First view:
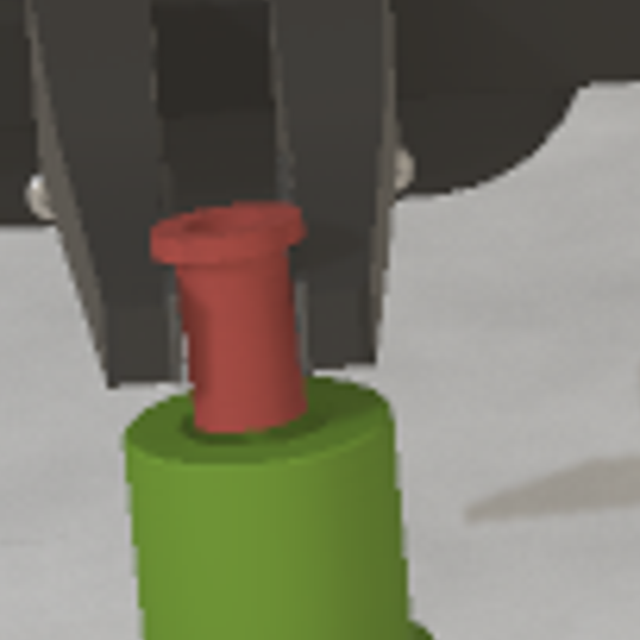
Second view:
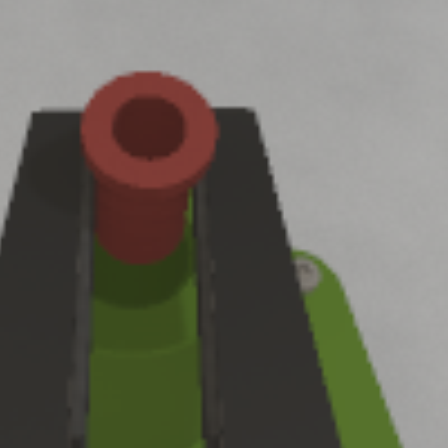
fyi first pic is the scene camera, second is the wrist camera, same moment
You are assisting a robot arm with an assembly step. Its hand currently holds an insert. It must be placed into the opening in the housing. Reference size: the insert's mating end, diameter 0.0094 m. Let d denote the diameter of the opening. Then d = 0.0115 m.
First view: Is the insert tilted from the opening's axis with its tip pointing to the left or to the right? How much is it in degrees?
2° right
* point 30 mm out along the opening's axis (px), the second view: [139, 45]
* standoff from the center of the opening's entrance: 1.1 mm
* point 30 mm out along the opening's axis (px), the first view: [225, 77]
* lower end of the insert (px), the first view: [251, 416]

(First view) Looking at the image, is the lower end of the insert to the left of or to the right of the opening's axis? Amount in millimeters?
0.5 mm left

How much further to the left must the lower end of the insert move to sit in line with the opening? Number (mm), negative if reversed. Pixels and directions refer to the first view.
-0.5
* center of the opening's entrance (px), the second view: [133, 248]
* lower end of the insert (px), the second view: [139, 221]
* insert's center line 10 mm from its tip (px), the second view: [144, 167]

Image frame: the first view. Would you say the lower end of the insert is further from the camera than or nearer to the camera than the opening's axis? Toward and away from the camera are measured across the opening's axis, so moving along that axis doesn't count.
nearer

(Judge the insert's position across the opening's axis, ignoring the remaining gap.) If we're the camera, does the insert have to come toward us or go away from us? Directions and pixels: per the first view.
away from us
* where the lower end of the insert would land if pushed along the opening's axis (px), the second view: [138, 227]
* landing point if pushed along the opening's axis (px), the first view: [252, 429]
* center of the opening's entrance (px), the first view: [257, 419]

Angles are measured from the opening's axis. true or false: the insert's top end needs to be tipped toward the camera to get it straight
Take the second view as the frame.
false

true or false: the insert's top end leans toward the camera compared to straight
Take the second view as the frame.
true
